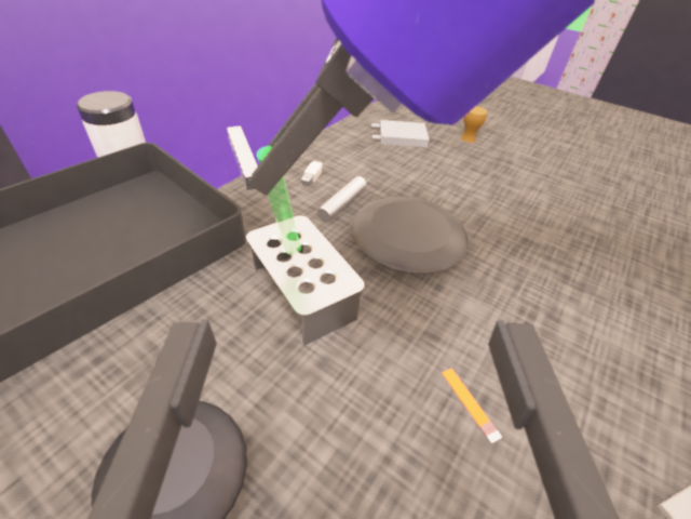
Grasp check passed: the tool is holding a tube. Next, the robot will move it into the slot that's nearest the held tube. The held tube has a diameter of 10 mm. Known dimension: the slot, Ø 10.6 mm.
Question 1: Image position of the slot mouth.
[294, 270]
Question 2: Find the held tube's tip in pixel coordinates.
[292, 249]
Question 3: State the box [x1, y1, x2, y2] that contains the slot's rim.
[286, 265, 302, 276]
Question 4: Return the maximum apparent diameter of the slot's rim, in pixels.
16
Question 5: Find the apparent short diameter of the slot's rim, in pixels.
11
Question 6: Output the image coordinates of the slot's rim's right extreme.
[302, 270]
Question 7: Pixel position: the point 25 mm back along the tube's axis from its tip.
[286, 224]
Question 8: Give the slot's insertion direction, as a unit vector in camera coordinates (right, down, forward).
[-0.06, 0.71, 0.70]
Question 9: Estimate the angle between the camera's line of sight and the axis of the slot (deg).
44
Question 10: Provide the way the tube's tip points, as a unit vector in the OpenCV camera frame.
[0.05, 0.56, 0.82]
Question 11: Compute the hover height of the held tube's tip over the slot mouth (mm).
15.5
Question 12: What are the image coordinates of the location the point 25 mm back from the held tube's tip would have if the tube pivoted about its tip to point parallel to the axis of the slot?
[291, 218]
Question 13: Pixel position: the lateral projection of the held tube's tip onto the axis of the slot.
[294, 253]
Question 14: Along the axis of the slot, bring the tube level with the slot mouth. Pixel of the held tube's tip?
[293, 266]
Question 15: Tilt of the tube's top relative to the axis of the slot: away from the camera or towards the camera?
towards
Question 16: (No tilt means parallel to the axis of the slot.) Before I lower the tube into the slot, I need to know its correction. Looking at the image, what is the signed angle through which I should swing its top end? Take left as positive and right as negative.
-8°
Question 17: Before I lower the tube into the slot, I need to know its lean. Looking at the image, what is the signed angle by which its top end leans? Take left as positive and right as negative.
8°
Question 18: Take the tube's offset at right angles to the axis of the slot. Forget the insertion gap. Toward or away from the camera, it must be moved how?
Toward the camera
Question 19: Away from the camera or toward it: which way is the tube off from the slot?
away
